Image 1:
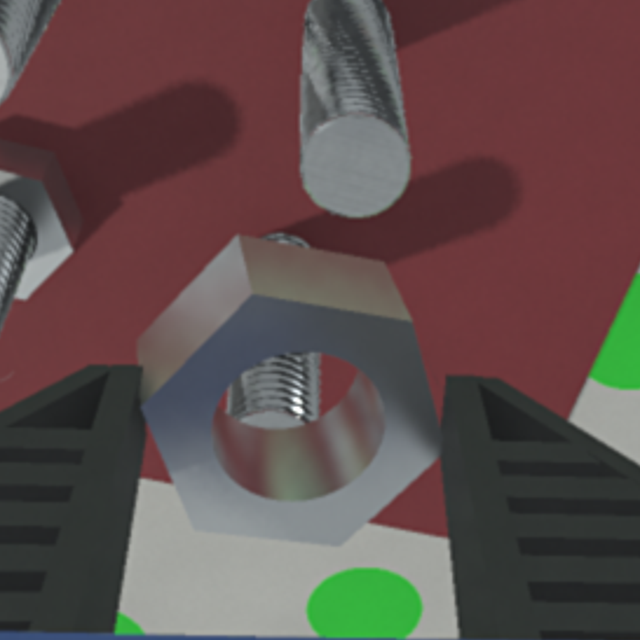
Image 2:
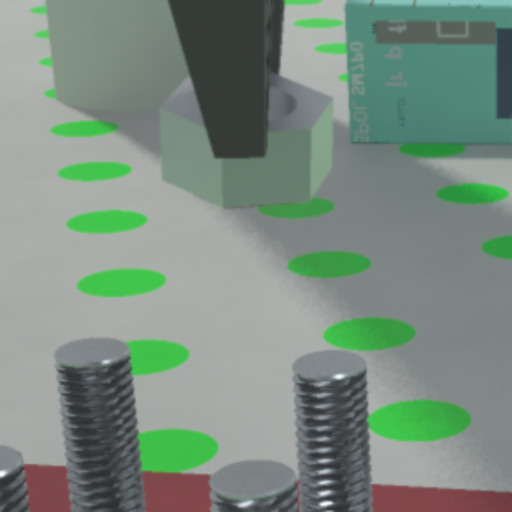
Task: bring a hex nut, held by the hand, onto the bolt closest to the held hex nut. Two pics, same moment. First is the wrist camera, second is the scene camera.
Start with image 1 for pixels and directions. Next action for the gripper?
Tilt the hex nut's rear end 9° to the left and 4° away from the viewer, pivoting on its leading end. Shift the hex nut 6.7 mm to the right and 1.8 mm away from the viewer. Then push it straight on.
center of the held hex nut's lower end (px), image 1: [281, 360]
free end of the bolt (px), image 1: [355, 168]
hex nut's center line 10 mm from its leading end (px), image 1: [299, 428]
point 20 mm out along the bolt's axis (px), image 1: [361, 257]
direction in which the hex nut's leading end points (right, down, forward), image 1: [-0.19, -0.54, 0.82]
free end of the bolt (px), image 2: [252, 476]
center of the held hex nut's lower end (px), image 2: [248, 175]
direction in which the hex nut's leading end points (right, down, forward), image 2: [-0.12, 0.86, 0.50]
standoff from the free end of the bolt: 40.4 mm
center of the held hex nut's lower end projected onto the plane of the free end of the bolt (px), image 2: [267, 454]
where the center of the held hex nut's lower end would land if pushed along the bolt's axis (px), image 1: [290, 152]
